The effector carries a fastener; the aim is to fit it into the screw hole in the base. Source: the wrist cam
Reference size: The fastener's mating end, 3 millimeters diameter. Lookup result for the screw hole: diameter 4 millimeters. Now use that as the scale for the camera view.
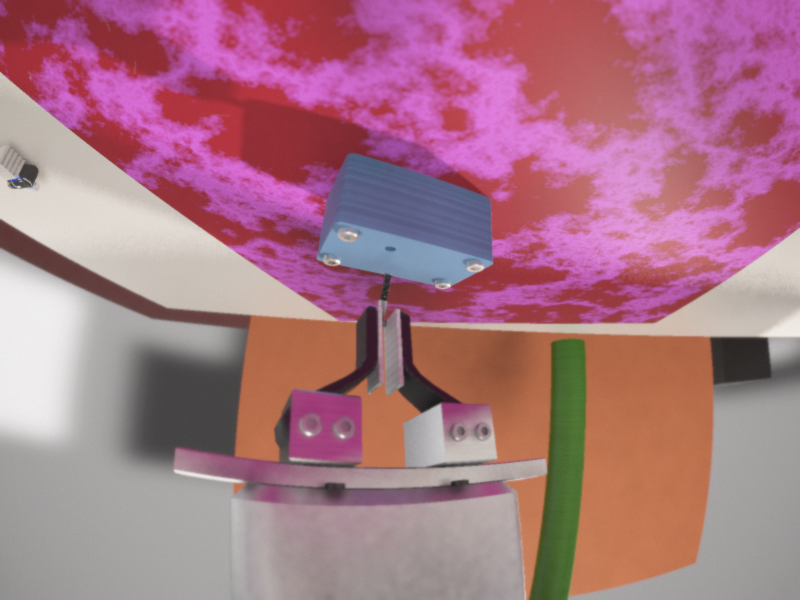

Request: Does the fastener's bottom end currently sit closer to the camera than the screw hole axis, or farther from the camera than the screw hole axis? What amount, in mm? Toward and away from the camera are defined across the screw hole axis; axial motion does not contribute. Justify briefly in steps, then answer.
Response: Tip at (388, 273), screw hole at (390, 249)
Gap along the axis ≈ 9.7 mm
Pushed straight in, it lands at (391, 247)
Its miss has a component of 1.9 px closer to the camera
Scale that way ≈ 1.23 px/mm
Offset = 1.9 / 1.23 = 1.5 mm
=> closer, 1.5 mm

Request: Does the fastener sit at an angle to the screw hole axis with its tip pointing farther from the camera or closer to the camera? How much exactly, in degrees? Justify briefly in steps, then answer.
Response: If it were straight, the fastener would be seen about 69° from end-on
It's seen about 87° from end-on
Its rear end leans 87 - 69 = 18° farther from the camera, so its tip points closer to the camera
=> closer, 18°

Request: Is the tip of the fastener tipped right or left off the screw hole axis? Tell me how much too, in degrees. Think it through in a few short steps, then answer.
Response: Tip at (388, 273)
10 mm back along its center line: (382, 303)
If it were straight, that would be at (386, 302)
The difference has a component of 3.3 px left
At about 3.08 px/mm, that's 3.3 / 3.08 = 1.1 mm
Its rear end leans asin(1.1 / 10) = 6° that way, so its tip points right
=> right, 6°

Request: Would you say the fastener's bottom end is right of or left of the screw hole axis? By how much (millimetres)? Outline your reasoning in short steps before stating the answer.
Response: Tip at (388, 273), screw hole at (390, 249)
Gap along the axis ≈ 9.7 mm
Pushed straight in, it lands at (391, 247)
Its miss has a component of 0.6 px right
Scale that way ≈ 2.94 px/mm
Offset = 0.6 / 2.94 = 0.2 mm
=> right, 0.2 mm
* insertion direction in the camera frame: [0.07, -0.96, 0.28]
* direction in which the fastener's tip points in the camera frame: [0.19, -0.98, -0.01]
